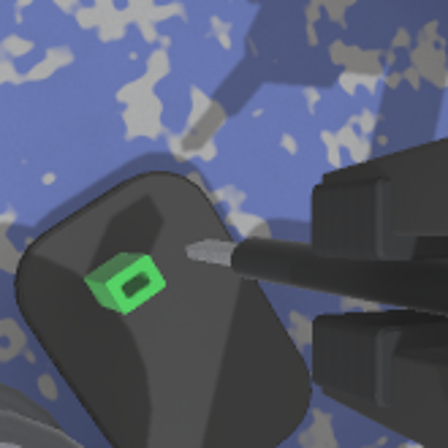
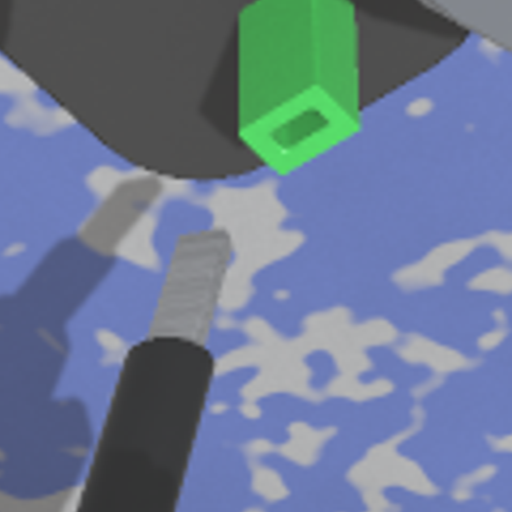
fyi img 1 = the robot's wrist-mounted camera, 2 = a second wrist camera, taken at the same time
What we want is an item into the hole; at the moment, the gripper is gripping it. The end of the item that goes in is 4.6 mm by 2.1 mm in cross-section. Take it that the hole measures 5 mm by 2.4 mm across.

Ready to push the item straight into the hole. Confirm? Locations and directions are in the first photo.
No. Tilt the item's tail end 3° up in the image and 10° closer to the camera, pivoting on its tip. Turn it 19° counterclockwise, as seen from its tail end. Move the item 7 mm down in the image and 8 mm closer to the camera. Then guide it straight in.
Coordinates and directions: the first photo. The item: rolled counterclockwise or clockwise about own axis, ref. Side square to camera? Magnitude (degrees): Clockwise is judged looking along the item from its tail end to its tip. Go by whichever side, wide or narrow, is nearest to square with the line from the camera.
22° counterclockwise
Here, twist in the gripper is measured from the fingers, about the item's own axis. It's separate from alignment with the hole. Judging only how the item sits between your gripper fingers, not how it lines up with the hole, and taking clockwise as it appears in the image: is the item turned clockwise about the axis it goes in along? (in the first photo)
No
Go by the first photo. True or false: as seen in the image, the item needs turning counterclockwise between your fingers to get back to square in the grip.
False
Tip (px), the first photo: (198, 248)
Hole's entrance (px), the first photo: (136, 284)
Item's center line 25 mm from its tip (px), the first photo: (290, 263)
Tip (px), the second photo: (206, 239)
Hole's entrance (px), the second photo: (299, 130)
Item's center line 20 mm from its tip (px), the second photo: (158, 400)
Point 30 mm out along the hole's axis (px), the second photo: (304, 386)
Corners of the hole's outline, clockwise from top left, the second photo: (268, 135), (313, 108), (330, 125), (285, 152)
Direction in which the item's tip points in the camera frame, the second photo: [0.16, -0.71, 0.69]
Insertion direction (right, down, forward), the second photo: [-0.01, -0.75, 0.66]
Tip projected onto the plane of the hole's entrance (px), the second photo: (207, 189)
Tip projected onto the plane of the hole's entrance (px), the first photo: (185, 248)
